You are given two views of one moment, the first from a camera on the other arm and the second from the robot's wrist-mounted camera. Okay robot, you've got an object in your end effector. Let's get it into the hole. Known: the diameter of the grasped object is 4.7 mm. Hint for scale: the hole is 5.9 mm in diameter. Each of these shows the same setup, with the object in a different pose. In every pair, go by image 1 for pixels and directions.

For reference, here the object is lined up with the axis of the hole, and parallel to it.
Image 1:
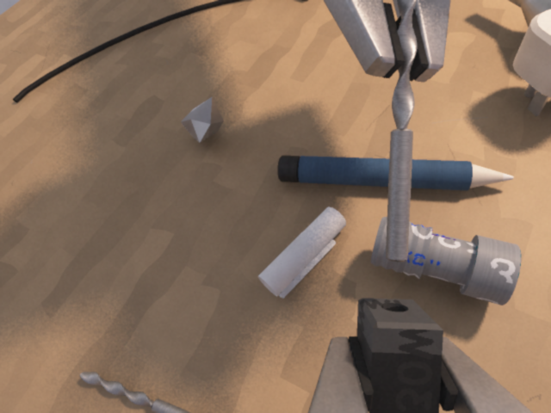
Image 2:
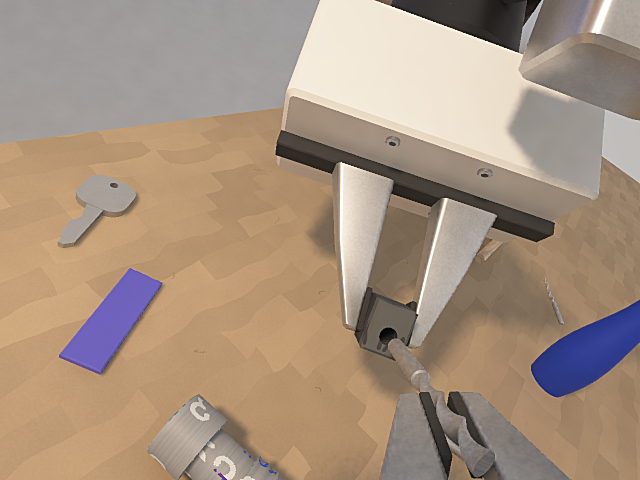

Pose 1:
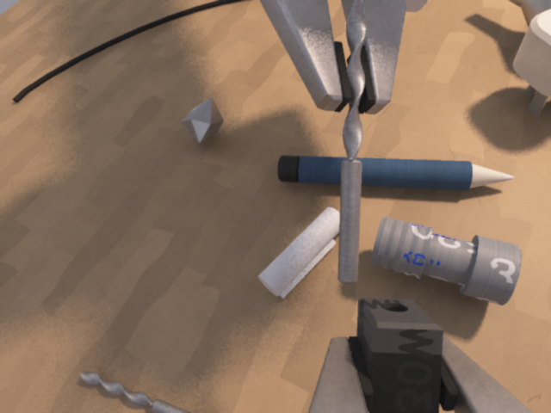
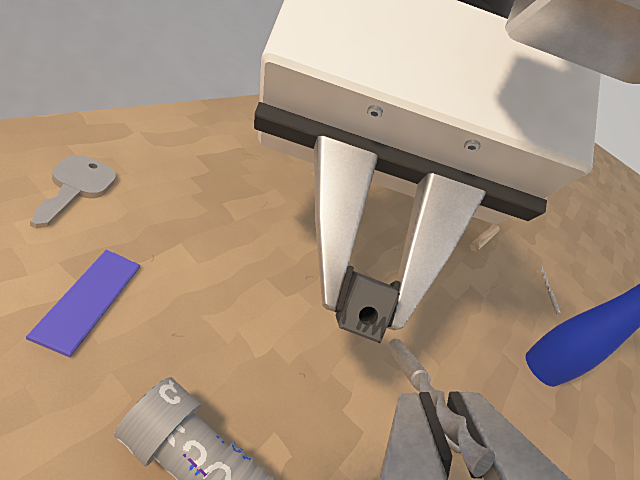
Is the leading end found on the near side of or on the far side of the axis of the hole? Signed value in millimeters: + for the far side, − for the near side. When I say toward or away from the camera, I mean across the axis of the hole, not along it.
+2.6
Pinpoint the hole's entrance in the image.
[394, 307]
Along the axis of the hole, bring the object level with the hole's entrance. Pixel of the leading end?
[346, 298]
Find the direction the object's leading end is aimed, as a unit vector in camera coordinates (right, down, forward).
[-0.02, 1.00, 0.08]
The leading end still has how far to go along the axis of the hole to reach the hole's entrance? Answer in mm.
4.2 mm

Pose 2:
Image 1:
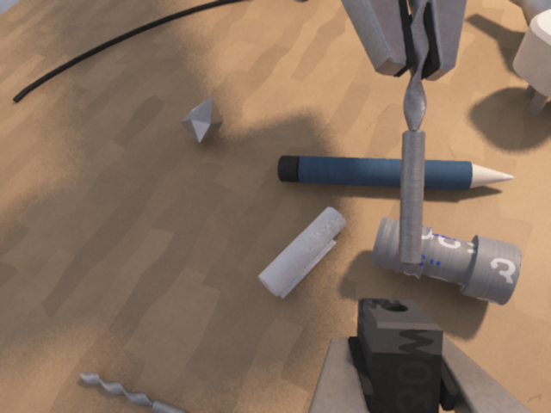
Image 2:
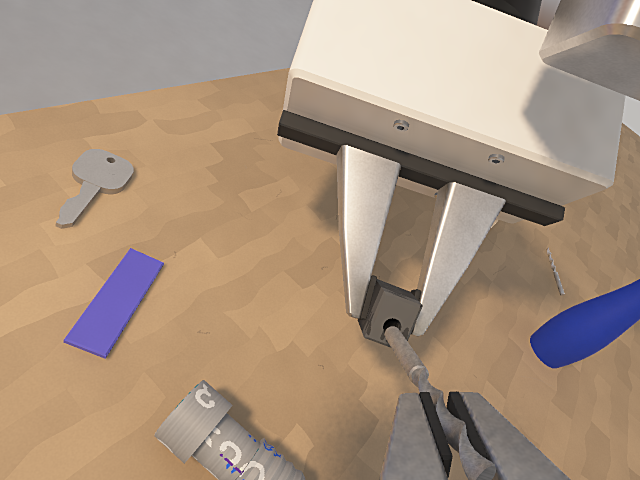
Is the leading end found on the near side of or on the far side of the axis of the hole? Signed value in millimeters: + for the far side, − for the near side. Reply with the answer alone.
0.0
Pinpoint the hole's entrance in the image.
[394, 307]
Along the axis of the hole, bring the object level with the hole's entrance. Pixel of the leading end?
[407, 308]
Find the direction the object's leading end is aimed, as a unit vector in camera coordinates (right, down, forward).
[0.00, 1.00, 0.09]
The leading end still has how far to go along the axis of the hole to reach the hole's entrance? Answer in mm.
10.4 mm

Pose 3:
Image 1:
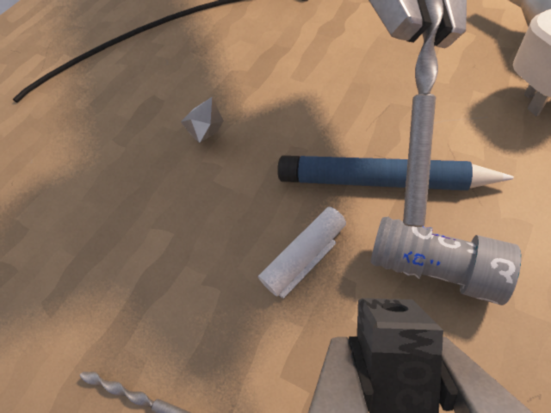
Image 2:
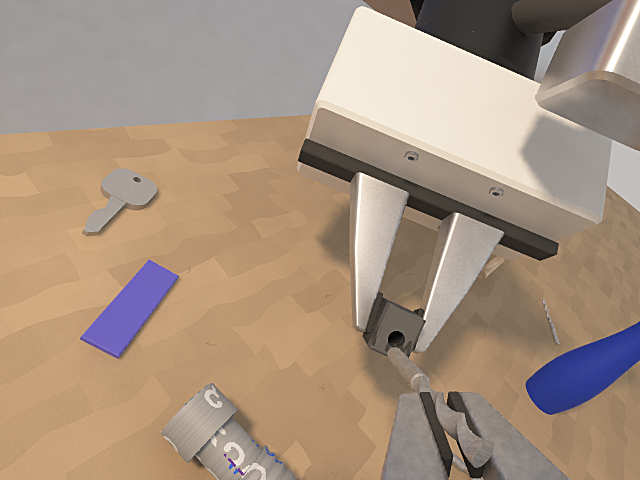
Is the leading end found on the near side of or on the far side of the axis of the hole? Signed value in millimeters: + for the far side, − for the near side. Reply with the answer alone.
+2.9
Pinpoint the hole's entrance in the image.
[394, 307]
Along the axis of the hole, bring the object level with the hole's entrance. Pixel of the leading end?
[410, 305]
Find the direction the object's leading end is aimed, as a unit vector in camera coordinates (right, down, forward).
[-0.04, 0.99, 0.12]
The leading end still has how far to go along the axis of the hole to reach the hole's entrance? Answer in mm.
18.3 mm

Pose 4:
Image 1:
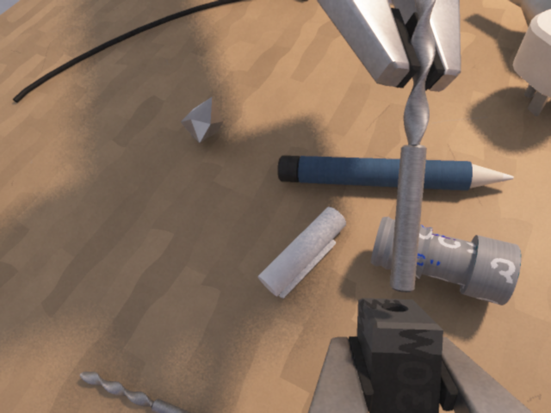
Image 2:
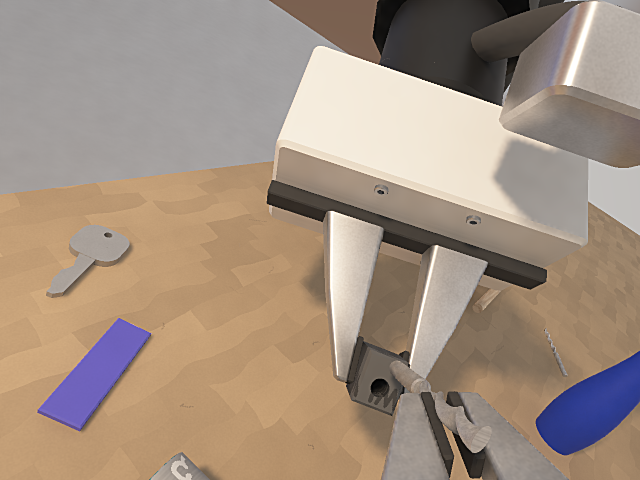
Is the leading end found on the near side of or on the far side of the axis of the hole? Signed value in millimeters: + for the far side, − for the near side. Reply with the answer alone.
-8.2
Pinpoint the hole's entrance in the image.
[394, 307]
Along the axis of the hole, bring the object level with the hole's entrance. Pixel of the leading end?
[400, 321]
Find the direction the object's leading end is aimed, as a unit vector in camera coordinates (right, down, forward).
[-0.04, 0.99, 0.11]
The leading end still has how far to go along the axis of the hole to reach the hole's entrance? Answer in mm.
6.6 mm

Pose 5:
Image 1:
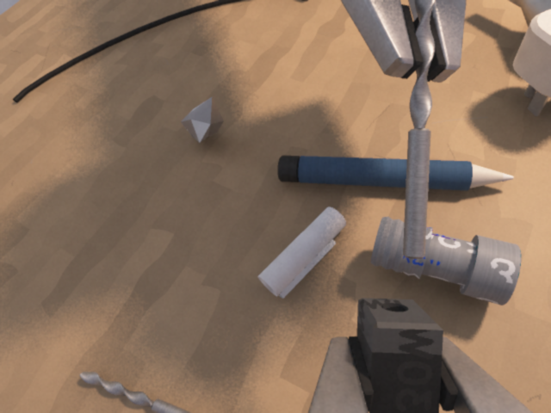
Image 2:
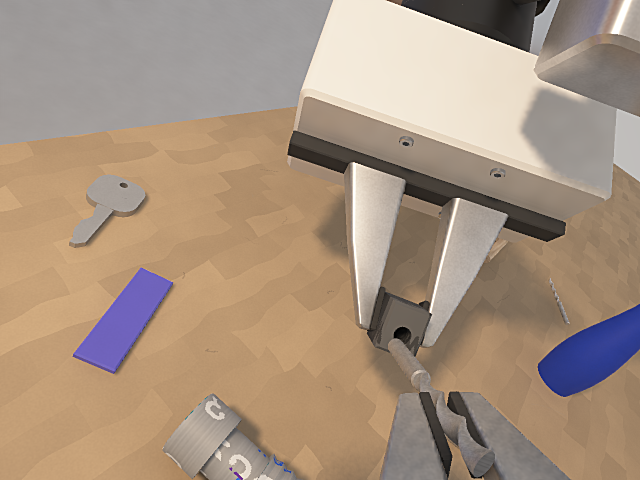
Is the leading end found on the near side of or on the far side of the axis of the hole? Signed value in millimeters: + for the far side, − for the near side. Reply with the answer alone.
+3.0
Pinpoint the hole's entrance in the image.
[394, 307]
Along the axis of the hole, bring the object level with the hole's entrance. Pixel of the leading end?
[411, 305]
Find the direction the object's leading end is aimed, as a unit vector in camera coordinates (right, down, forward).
[-0.02, 1.00, 0.07]
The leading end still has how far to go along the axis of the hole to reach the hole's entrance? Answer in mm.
11.1 mm
